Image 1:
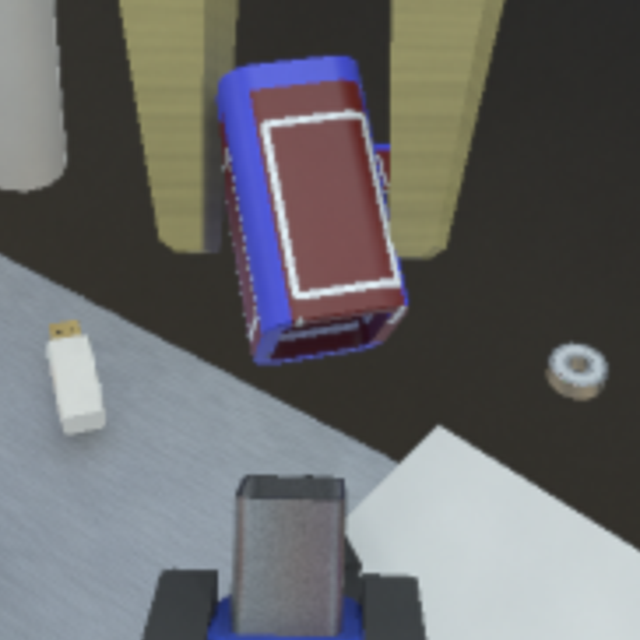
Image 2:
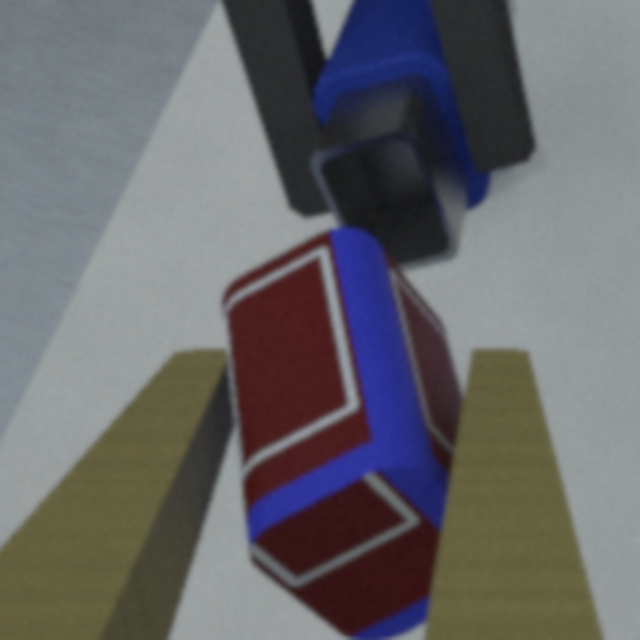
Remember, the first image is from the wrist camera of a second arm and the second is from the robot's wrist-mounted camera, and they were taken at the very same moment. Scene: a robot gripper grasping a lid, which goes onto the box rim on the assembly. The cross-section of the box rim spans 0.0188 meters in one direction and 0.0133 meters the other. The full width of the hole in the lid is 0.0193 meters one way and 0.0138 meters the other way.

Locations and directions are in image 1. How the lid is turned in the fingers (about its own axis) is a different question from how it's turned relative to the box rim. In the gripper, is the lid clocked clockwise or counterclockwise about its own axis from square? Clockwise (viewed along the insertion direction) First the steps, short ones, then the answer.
Across its leading end, its midline runs from (258, 349) to (397, 326)
Square in the fingers, that would run from (261, 354) to (397, 320)
So it's rolled about 23° counterclockwise
=> Counterclockwise
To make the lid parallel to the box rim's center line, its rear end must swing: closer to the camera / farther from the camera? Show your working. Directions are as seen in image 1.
If it were straight, the lid would be seen about 88° from end-on
It's seen about 102° from end-on
Its rear end leans 102 - 88 = 14° farther from the camera, so its leading end points closer to the camera
=> Closer
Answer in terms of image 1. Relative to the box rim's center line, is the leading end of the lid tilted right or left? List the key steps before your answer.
Leading end at (328, 337)
30 mm back along its center line: (287, 121)
If it were straight, that would be at (336, 103)
The difference has a component of 49.3 px left
At about 7.61 px/mm, that's 49.3 / 7.61 = 6.5 mm
Its rear end leans asin(6.5 / 30) = 13° that way, so its leading end points right
=> Right
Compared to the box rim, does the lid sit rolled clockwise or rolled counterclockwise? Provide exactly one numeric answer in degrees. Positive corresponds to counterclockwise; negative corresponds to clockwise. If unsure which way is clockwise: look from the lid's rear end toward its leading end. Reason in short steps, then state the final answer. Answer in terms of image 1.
Across its leading end, its midline runs from (258, 349) to (397, 326)
Matched to the box rim, that would run from (258, 351) to (398, 324)
So it's rolled about 9° counterclockwise
=> 9
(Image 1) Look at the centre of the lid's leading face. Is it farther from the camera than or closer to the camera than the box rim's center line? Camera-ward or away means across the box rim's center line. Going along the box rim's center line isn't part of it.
Farther
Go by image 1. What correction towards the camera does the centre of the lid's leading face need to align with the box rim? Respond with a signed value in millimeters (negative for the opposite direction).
2.1
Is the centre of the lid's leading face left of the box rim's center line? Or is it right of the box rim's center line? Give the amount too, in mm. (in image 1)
Right, 3.9 mm
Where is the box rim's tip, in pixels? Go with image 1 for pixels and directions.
(292, 487)
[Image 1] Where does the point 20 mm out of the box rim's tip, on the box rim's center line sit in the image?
(298, 326)
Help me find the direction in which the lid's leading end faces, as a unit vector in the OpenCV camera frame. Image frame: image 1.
[0.19, 0.94, -0.29]
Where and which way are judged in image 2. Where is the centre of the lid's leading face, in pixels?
(337, 317)
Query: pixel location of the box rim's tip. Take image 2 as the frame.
(386, 207)
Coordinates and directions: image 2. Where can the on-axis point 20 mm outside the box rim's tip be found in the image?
(361, 300)
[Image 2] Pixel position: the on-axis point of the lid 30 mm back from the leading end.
(379, 531)
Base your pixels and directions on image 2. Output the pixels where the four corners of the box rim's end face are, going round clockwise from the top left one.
(305, 155), (410, 127), (463, 257), (363, 282)
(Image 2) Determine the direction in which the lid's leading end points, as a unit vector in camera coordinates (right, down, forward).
[-0.28, -0.64, 0.71]
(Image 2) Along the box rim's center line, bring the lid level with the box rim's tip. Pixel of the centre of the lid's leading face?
(362, 229)
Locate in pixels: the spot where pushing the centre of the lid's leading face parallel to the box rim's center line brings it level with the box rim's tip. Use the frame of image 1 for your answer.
(323, 485)
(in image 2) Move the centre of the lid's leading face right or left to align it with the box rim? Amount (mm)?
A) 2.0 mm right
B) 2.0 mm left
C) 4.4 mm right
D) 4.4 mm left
A
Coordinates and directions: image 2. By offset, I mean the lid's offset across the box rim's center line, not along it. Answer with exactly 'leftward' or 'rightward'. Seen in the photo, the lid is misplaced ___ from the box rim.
leftward
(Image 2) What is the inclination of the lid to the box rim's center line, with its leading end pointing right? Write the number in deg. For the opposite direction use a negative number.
-18
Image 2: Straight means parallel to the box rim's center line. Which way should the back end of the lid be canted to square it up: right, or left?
It should be canted left.
